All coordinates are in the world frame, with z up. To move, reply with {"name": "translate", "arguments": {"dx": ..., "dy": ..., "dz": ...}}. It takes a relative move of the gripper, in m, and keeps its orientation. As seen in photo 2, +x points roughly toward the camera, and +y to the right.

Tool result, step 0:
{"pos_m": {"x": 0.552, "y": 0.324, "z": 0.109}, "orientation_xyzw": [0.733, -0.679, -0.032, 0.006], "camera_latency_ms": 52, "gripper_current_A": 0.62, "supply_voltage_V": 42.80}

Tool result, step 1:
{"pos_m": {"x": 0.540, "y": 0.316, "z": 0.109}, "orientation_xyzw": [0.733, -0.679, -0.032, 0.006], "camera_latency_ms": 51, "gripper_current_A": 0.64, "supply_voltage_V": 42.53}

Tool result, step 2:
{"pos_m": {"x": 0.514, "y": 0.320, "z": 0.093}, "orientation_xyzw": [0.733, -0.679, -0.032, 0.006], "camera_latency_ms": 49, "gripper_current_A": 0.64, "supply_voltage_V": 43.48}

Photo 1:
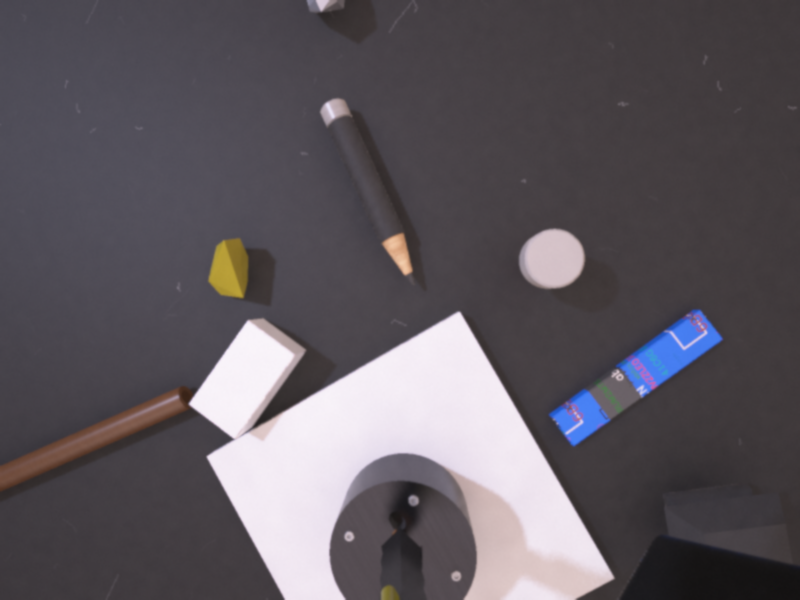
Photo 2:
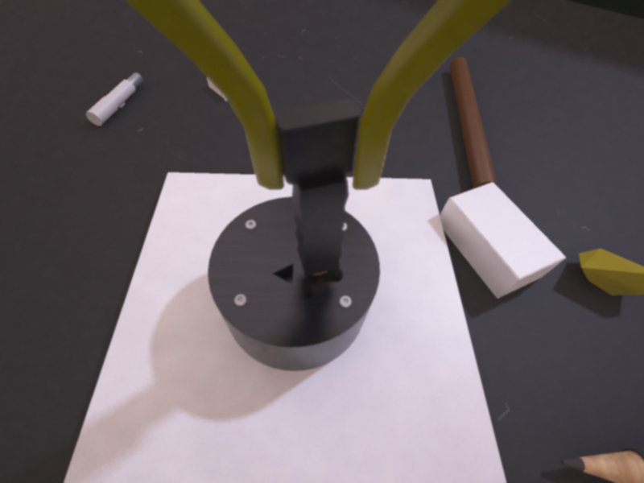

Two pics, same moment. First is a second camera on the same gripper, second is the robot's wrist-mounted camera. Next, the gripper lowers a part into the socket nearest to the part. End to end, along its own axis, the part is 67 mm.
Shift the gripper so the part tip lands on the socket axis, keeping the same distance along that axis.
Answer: {"name": "translate", "arguments": {"dx": 0.001, "dy": 0.005, "dz": 0.000}}

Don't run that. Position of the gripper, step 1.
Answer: {"x": 0.540, "y": 0.316, "z": 0.109}
